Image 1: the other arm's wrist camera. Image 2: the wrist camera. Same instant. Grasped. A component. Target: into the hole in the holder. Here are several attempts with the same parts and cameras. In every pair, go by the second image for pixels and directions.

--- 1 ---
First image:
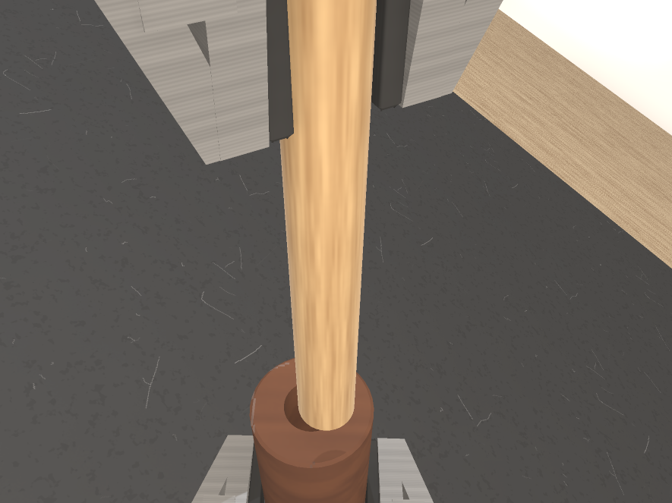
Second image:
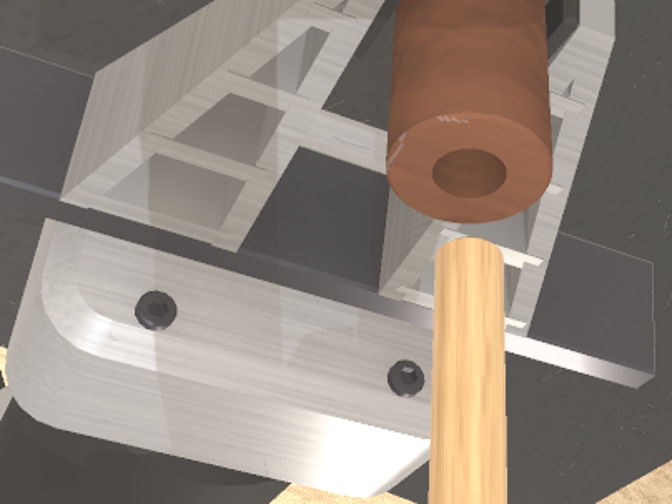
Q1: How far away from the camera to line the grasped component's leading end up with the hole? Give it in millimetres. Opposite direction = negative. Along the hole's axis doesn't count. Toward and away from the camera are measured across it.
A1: -4.3

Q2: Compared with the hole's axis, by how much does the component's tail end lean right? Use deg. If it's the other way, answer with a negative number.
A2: 0
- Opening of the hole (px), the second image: [469, 173]
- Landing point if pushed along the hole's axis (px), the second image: [469, 203]
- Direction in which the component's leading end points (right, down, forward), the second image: [0.00, -0.77, 0.64]
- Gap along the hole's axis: 6.2 mm

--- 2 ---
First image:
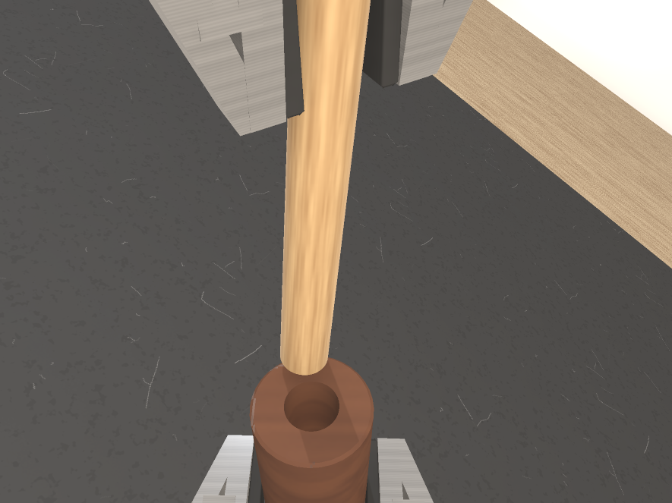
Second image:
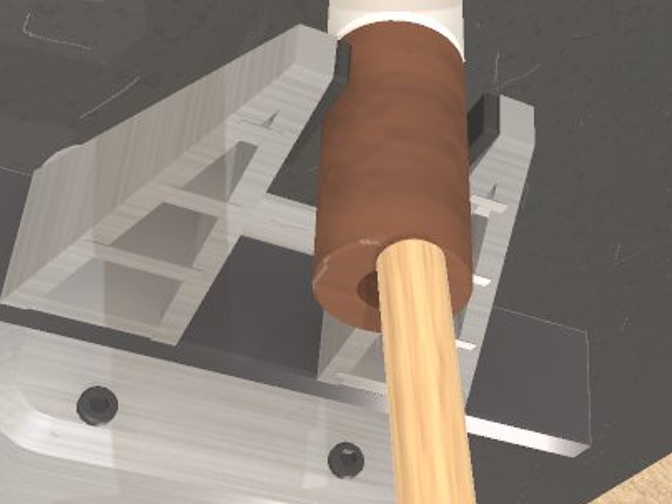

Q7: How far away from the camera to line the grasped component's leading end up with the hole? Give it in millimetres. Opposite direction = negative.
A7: 6.5

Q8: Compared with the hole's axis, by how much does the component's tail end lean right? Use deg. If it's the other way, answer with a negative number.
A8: 5
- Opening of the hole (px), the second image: [393, 289]
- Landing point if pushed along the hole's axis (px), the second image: [410, 248]
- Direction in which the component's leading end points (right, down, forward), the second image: [-0.12, -0.76, 0.64]
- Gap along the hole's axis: 0.8 mm

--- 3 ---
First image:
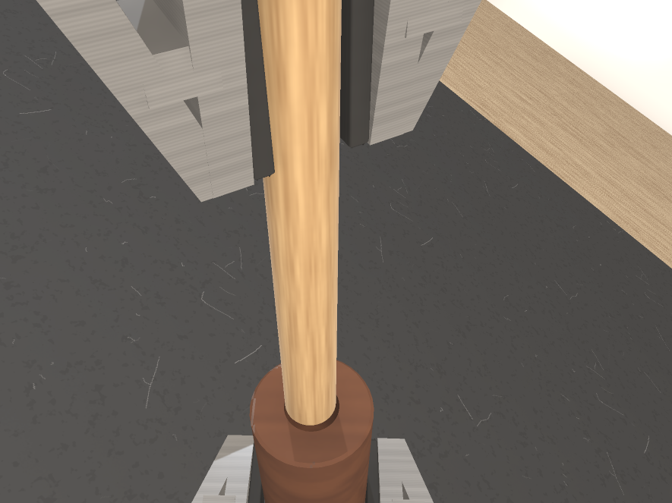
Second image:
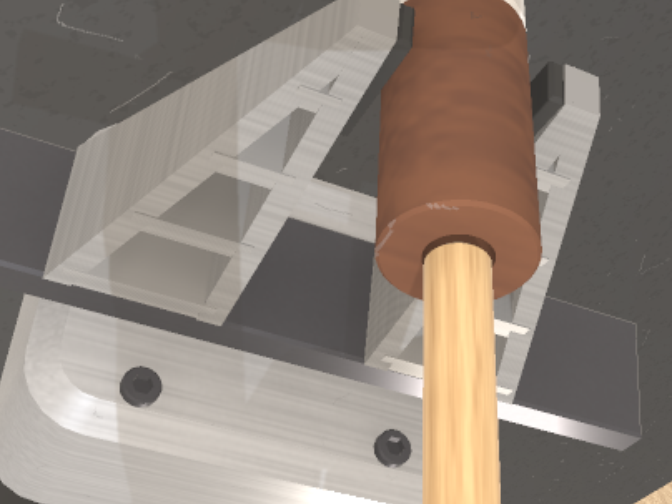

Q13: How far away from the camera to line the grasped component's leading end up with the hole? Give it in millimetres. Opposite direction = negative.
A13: 0.1

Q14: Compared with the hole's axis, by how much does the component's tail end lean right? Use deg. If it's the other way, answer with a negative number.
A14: 0
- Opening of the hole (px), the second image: [458, 258]
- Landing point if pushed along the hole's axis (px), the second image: [457, 257]
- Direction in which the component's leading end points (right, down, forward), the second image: [-0.02, -0.75, 0.66]
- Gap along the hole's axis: 0.2 mm

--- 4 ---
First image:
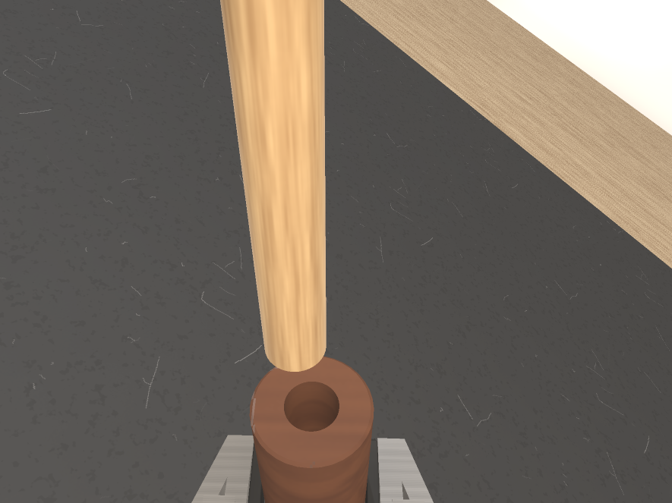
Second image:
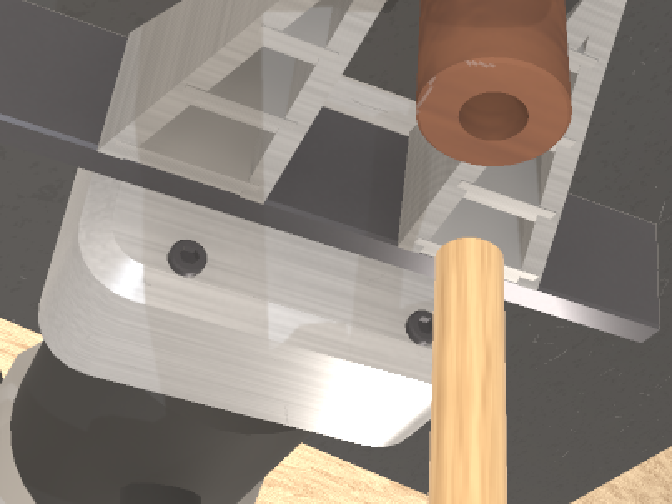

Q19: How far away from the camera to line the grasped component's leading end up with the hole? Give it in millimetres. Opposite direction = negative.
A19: -1.9

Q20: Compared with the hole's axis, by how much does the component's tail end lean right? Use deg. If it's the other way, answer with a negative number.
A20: 0
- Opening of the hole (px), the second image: [493, 117]
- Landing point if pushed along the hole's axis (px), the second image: [470, 129]
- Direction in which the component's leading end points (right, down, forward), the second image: [0.00, -0.77, 0.64]
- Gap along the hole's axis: 16.0 mm

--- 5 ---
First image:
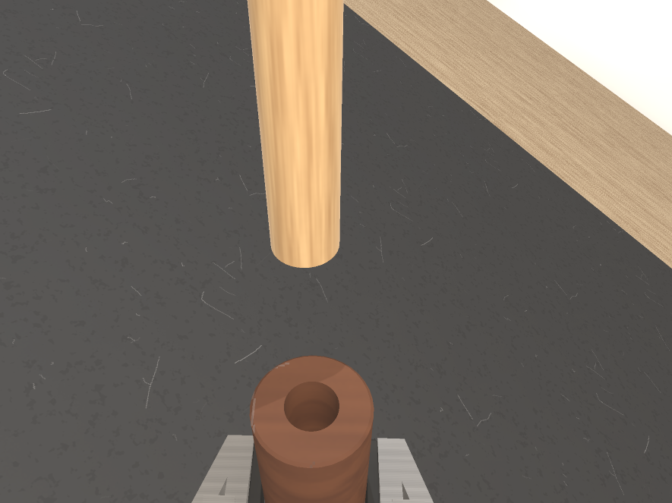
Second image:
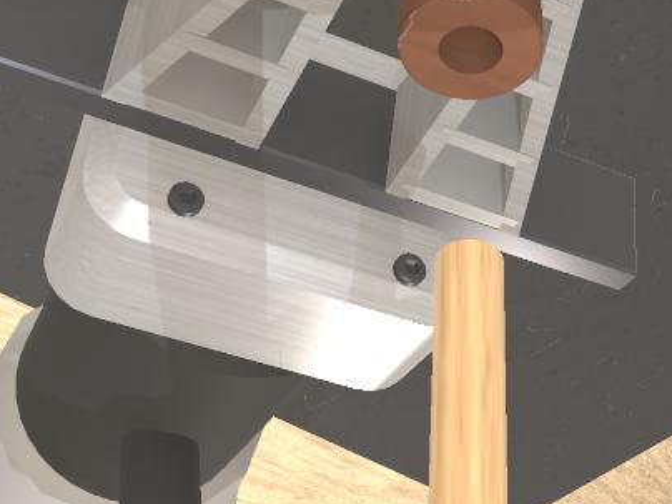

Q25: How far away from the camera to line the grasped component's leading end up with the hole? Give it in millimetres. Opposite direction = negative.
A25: 0.0

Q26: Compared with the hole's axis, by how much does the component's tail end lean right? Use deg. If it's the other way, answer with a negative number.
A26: 0
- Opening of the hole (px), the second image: [470, 50]
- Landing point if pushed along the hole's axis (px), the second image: [470, 50]
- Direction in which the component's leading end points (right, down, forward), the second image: [0.00, -0.76, 0.65]
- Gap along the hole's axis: 28.2 mm
